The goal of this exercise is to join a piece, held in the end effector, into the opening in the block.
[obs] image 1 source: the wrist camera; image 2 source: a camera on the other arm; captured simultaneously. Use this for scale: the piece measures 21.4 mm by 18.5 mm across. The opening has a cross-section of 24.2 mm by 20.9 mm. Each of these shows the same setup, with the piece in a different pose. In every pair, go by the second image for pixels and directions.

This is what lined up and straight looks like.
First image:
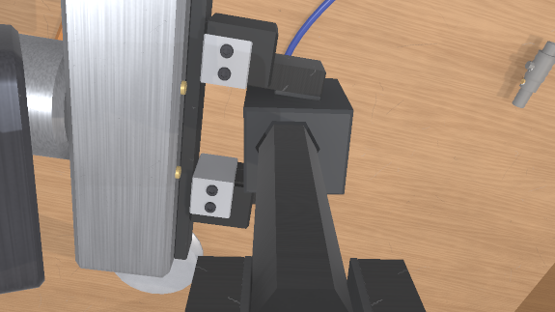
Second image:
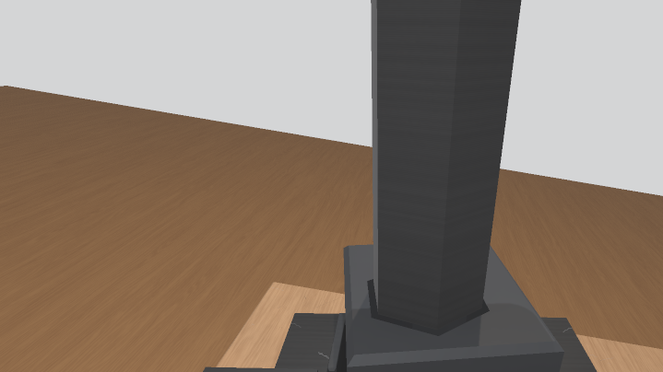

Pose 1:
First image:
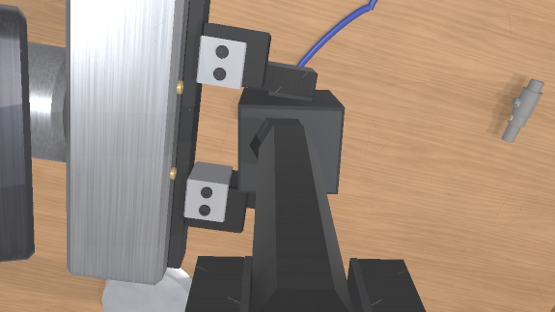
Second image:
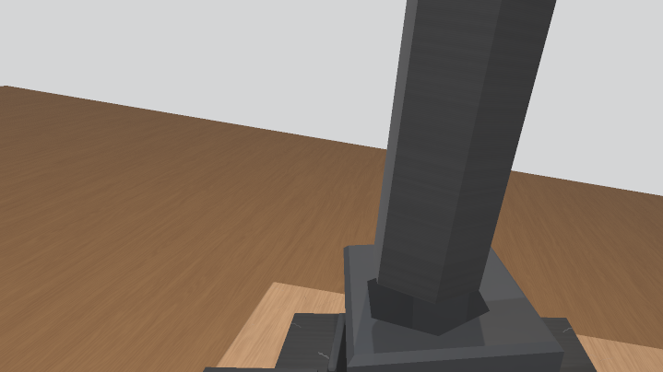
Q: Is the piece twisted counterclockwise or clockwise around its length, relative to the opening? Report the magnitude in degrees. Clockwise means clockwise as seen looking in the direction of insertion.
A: 0°

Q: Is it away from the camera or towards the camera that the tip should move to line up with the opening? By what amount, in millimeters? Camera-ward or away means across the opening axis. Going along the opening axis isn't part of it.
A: 2.2 mm towards

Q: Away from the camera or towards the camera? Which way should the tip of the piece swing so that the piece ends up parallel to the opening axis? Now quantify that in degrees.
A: 1° away

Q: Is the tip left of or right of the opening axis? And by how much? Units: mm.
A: 0.5 mm left

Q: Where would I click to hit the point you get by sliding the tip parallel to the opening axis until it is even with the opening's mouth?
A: (423, 288)

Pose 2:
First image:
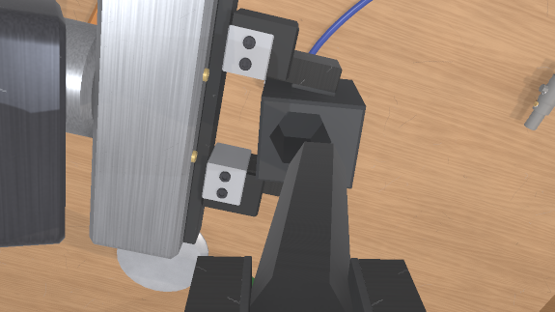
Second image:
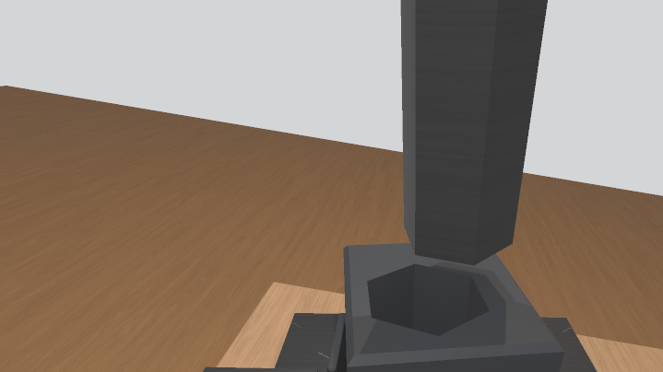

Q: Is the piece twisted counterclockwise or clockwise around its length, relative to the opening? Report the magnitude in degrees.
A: 3° counterclockwise

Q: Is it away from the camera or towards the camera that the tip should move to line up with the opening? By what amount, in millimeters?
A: 8.5 mm towards

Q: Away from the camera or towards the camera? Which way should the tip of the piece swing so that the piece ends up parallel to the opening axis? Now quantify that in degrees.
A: 6° towards

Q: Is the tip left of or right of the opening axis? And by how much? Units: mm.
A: 5.0 mm right

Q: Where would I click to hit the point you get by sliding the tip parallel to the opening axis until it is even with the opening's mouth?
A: (452, 274)

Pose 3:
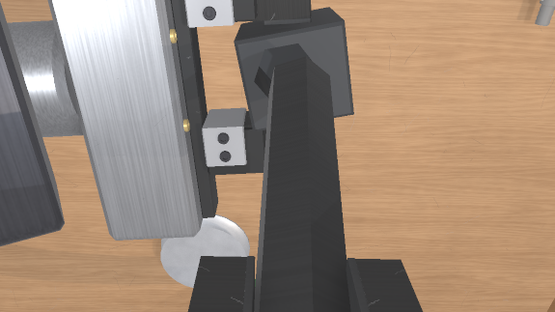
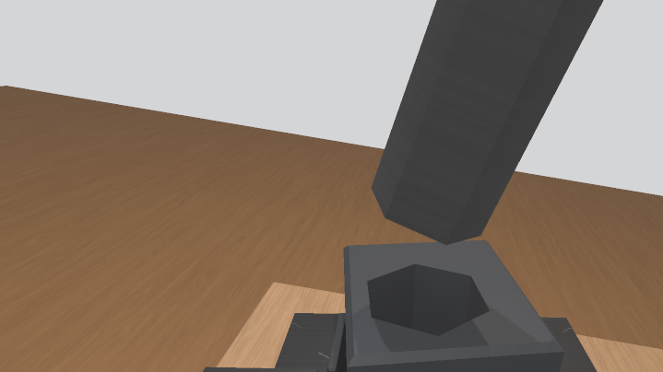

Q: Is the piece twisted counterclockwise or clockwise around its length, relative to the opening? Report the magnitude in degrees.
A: 9° counterclockwise

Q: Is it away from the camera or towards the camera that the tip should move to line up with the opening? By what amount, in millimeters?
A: 3.7 mm towards

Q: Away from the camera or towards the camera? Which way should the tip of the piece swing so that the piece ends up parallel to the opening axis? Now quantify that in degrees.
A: 2° towards

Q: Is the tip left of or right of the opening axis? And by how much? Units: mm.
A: 0.7 mm left

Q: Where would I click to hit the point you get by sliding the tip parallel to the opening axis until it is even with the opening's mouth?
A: (421, 284)
